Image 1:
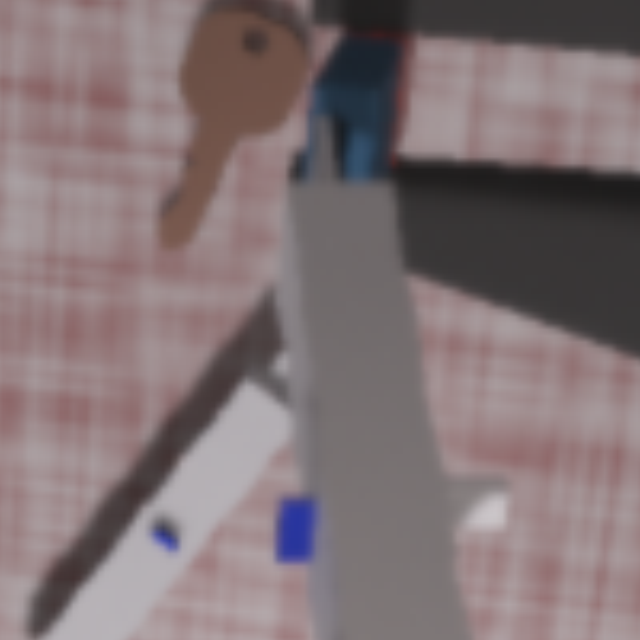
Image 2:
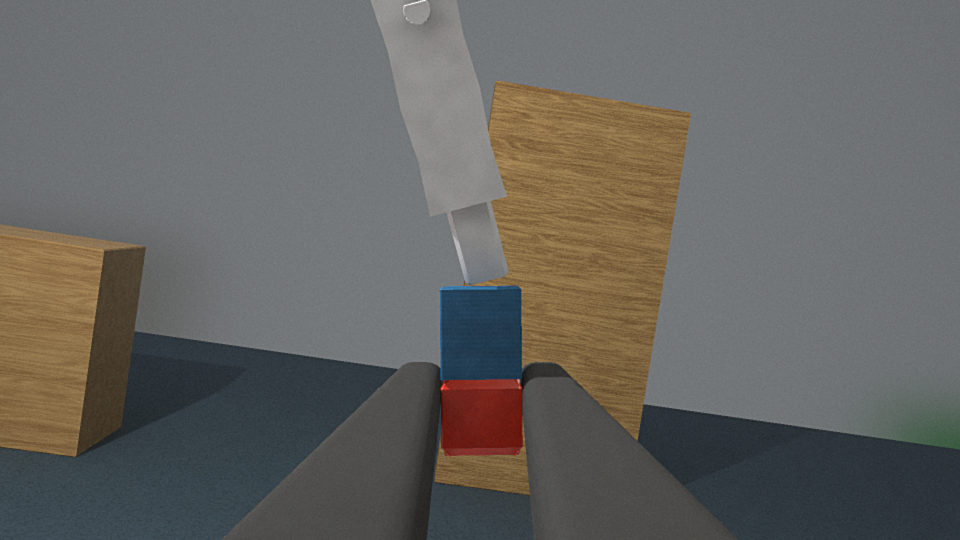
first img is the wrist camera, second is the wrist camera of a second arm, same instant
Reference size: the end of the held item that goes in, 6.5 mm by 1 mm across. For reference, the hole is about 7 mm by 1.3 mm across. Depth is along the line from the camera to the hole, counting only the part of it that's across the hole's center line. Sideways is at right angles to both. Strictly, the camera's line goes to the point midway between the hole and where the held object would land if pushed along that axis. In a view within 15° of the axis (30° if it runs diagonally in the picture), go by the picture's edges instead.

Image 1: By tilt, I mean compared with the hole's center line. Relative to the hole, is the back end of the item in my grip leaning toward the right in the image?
Yes

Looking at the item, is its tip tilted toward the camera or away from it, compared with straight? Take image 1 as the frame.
toward

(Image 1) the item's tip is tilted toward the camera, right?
yes

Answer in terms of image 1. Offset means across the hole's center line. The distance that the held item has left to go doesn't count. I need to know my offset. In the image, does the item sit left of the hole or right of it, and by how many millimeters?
Left of it, 1.7 mm

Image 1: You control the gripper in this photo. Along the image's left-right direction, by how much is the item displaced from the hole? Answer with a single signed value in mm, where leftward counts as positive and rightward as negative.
+1.7 mm

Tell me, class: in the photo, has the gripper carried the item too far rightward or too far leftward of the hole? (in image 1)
It has carried it too far leftward.
